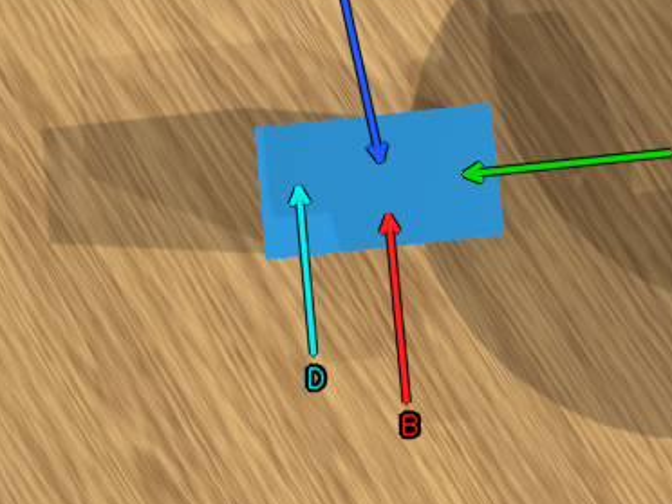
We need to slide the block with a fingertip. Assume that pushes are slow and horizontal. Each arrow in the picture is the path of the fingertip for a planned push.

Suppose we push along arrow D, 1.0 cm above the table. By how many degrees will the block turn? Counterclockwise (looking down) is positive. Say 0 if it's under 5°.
-38
